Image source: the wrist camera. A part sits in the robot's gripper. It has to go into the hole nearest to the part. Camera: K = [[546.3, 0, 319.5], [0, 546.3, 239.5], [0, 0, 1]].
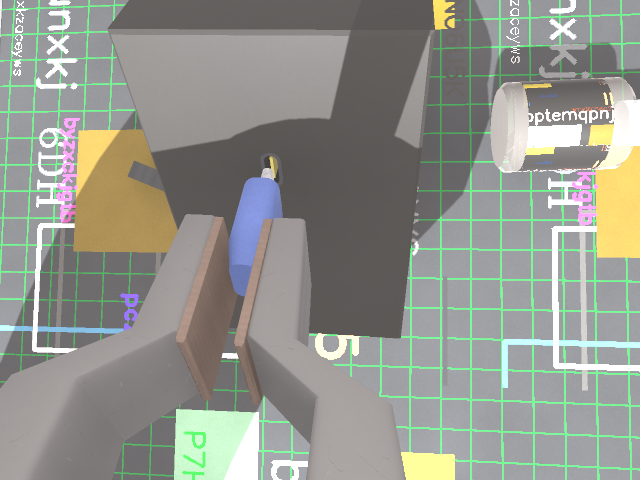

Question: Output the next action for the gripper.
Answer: It's lined up and straight, so push it straight in.
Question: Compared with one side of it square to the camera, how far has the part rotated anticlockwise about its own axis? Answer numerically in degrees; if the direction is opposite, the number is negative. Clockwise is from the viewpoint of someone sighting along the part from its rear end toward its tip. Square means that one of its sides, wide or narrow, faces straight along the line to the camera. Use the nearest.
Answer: 16.7
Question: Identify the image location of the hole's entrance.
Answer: (271, 170)
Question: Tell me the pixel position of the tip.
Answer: (269, 180)
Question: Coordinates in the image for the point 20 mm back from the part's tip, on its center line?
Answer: (255, 240)
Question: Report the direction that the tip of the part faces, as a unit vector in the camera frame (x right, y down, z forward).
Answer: [0.10, -0.74, 0.67]
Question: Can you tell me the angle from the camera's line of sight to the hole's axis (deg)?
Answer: 42.0
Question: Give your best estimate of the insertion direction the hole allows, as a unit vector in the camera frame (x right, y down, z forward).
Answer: [0.10, -0.74, 0.67]
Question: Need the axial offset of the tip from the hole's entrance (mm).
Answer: 3.8
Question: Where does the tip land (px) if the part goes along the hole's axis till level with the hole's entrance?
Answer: (271, 170)
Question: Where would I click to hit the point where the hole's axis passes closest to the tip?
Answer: (269, 180)
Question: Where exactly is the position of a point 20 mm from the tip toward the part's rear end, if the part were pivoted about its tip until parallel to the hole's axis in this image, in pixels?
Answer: (254, 240)
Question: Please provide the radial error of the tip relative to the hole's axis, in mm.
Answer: 0.0
